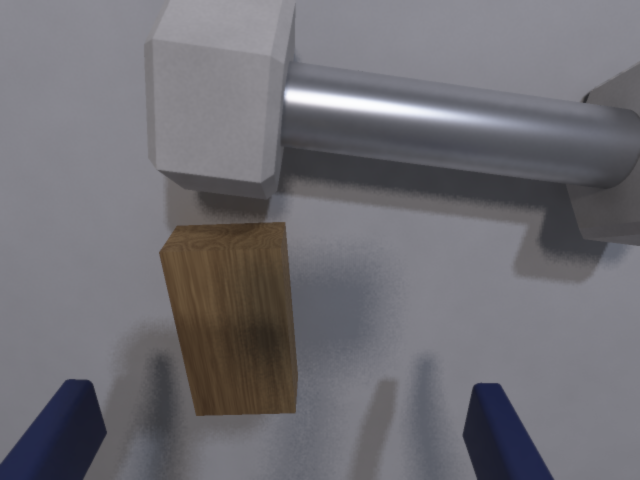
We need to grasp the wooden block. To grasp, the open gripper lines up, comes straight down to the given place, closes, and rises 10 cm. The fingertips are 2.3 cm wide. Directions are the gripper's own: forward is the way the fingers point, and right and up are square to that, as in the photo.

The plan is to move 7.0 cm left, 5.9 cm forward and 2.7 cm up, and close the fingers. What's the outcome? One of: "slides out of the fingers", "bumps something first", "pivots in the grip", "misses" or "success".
bumps something first

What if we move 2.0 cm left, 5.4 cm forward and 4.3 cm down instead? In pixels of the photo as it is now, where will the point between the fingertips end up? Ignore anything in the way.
(250, 383)

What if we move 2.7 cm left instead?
(190, 409)

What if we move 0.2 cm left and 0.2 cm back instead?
(277, 416)

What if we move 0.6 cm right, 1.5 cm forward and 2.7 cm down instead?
(305, 431)

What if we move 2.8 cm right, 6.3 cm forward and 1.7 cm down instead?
(359, 324)

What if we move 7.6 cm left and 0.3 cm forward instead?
(30, 399)

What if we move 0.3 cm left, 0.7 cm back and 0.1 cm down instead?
(272, 432)
